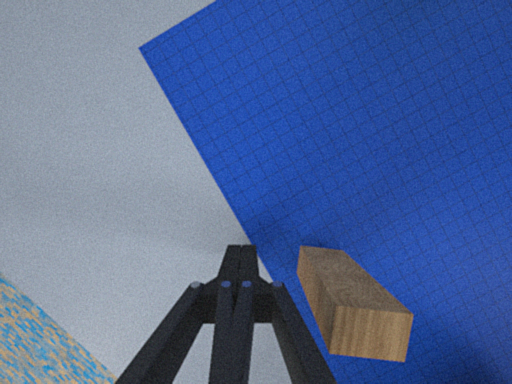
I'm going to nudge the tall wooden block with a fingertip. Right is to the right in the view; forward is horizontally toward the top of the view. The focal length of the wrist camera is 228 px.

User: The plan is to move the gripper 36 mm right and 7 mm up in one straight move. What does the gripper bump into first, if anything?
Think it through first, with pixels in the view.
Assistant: Path of the gripper's tip: [242, 256] to [295, 259]
Height above the table: 10 mm to 17 mm
After 10 mm, a finger hits the tall wooden block at [329, 353].
Answer: The tall wooden block
